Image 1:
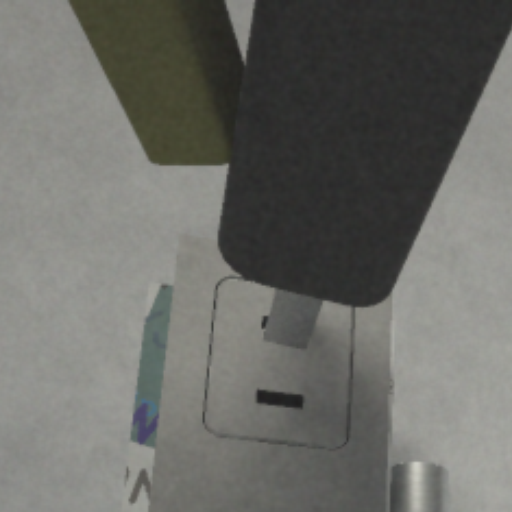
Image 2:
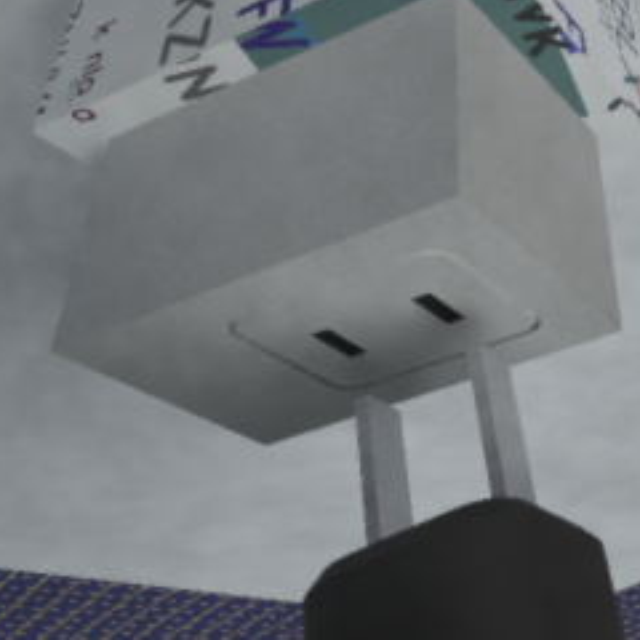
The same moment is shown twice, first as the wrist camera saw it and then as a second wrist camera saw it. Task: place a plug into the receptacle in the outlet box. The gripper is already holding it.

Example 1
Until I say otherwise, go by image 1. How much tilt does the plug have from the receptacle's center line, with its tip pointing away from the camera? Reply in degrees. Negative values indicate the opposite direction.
-8
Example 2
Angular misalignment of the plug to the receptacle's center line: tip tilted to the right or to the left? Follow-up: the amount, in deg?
3° left
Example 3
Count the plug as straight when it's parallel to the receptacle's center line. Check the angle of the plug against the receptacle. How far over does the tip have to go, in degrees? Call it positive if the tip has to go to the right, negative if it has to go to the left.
+3°
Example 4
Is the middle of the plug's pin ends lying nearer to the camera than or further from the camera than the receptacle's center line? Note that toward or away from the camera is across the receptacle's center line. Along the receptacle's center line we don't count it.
Further
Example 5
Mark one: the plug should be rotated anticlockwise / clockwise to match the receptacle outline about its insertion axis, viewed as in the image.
anticlockwise
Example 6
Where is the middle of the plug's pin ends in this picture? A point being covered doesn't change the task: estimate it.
[288, 308]
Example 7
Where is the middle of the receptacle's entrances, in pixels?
[282, 361]
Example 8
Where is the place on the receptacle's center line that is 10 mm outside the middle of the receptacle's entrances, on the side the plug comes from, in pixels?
[289, 331]
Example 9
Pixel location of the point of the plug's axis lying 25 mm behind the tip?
[324, 187]
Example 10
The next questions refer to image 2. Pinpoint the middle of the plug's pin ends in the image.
[431, 377]
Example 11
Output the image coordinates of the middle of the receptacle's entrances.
[388, 326]
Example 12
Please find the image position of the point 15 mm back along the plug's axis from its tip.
[455, 541]
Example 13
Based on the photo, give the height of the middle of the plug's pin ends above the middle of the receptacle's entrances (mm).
7
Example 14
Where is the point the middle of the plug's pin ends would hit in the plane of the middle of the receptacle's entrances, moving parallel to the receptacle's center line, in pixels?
[431, 310]
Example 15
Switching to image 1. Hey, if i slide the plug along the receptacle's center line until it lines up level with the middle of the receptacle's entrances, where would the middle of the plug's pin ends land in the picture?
[284, 330]
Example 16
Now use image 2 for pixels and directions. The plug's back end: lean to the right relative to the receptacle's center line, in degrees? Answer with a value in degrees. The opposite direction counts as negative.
8
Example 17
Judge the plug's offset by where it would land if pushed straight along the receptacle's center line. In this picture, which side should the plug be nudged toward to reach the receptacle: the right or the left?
It should be nudged toward the left.
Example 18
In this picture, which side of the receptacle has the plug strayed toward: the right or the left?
It has strayed toward the right.
